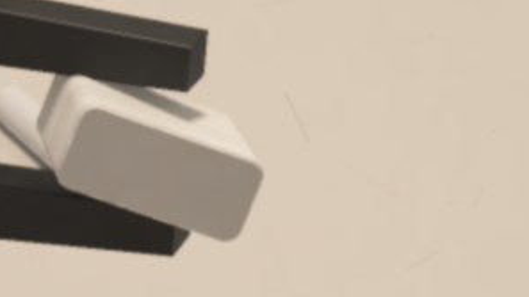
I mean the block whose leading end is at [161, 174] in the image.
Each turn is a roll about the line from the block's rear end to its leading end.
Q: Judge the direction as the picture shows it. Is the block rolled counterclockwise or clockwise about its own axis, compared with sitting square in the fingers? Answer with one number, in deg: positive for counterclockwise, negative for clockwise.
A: -18
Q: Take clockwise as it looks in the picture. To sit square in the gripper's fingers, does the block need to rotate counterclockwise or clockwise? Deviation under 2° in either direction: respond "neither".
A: Counterclockwise
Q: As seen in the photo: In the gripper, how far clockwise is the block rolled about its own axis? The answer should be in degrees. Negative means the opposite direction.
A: 18
